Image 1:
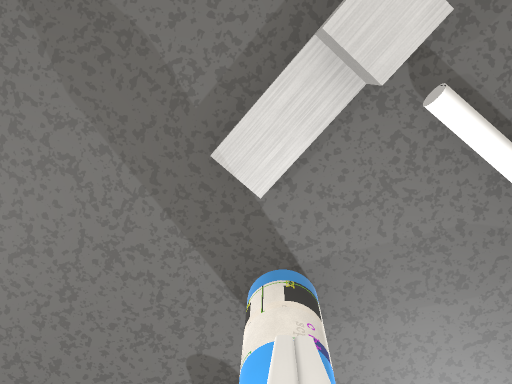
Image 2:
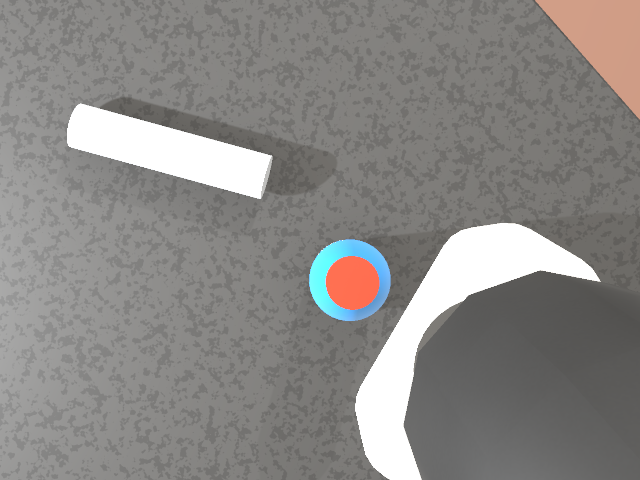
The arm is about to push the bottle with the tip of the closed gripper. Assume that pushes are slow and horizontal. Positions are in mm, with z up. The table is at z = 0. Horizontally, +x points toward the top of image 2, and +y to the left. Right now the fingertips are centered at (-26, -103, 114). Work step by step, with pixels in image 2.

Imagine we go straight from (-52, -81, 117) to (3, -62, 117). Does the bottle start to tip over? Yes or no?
Center of mass: (347, 278)
Path: (384, 373) to (347, 270)
The push is 117 mm up, and the edge of the base is 23 mm past the center of mass.
Tipping takes table friction over about 0.2, and most tables have more.
Answer: Yes
